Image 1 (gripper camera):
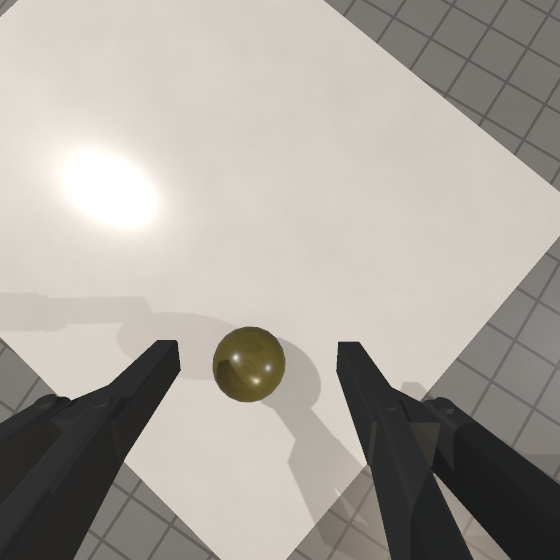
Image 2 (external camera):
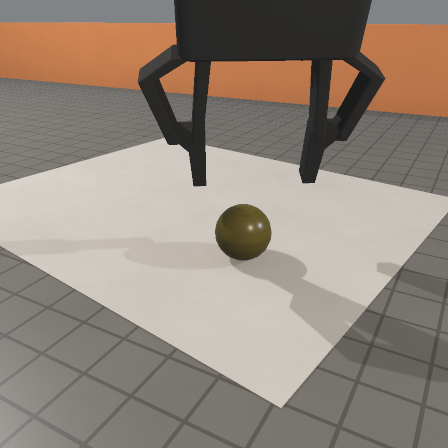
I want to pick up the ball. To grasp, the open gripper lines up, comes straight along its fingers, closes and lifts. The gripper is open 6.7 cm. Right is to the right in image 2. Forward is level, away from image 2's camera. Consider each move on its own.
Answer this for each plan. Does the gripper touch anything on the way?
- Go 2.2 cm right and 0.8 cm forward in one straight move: No.
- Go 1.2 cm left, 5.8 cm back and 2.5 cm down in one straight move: No.
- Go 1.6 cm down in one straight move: No.
